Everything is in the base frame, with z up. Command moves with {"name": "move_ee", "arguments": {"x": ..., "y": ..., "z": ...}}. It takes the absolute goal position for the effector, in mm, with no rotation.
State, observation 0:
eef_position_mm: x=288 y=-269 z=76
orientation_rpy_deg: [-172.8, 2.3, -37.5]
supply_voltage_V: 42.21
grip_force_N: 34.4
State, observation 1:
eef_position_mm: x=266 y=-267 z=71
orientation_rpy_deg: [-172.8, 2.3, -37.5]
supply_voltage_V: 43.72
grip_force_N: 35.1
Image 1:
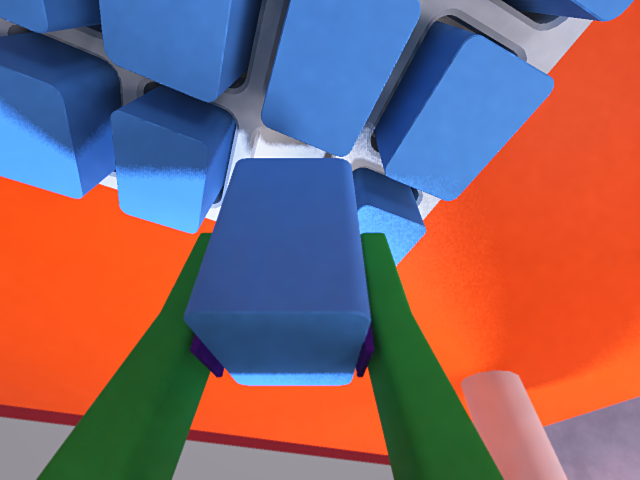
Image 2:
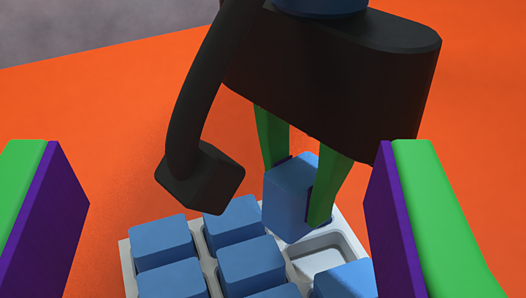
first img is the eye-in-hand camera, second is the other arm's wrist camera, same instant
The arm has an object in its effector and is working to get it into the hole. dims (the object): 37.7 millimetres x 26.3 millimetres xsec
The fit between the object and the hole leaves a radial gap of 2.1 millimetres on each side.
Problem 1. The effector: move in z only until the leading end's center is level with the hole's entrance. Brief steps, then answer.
Now at x=266 y=-267 z=71
Move by x=0 y=0 z=-37
x: 266 + 0 = 266
y: -267 + 0 = -267
z: 71 - 37 = 34
Answer: {"name": "move_ee", "arguments": {"x": 266, "y": -267, "z": 34}}
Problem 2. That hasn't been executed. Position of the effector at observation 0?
x=288 y=-269 z=76
